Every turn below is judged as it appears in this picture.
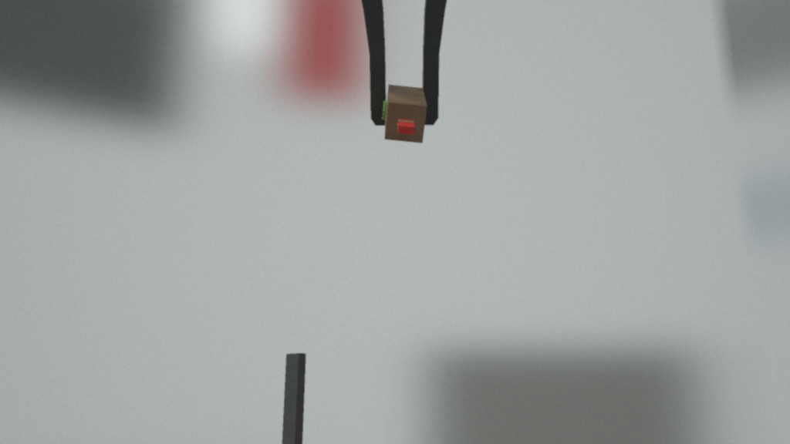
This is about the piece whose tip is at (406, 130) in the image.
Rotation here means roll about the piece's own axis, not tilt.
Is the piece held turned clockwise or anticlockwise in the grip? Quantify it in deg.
clockwise, 6.3 deg
